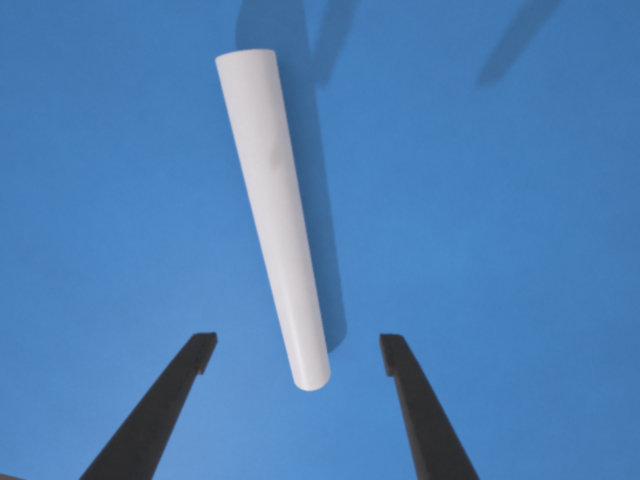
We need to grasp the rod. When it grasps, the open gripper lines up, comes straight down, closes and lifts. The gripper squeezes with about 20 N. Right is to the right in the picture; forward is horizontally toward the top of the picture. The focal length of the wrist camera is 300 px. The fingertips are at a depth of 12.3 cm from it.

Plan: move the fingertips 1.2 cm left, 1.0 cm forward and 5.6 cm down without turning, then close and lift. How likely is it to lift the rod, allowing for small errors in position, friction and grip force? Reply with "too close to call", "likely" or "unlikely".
likely

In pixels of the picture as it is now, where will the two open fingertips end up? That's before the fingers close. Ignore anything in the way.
(224, 253) and (341, 253)

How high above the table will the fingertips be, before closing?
1.2 cm

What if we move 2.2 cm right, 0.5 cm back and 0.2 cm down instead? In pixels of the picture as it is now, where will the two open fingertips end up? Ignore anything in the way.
(273, 342) and (430, 344)

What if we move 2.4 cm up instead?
(194, 387) and (391, 389)

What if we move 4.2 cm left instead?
(114, 335) and (274, 336)
